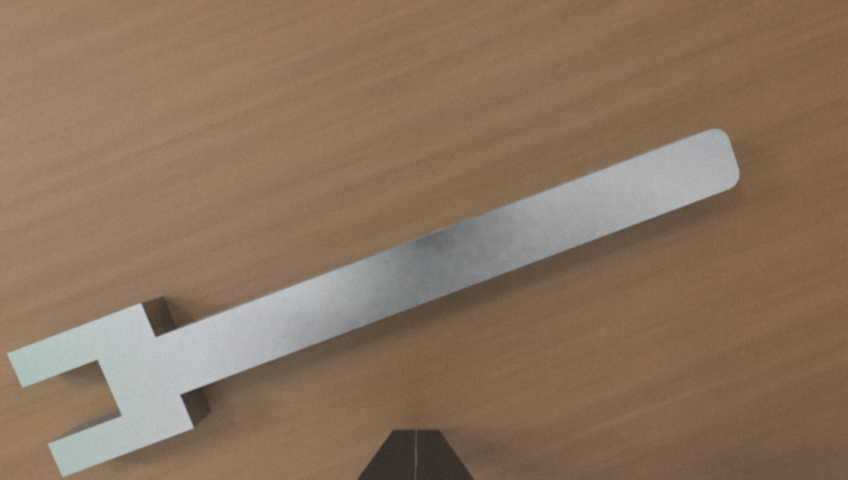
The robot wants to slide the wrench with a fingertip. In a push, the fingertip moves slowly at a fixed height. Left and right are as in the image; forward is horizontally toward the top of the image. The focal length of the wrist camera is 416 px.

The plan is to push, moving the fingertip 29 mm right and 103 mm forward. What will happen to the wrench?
It slides, and turns counterclockwise by about 30° (seen from above).
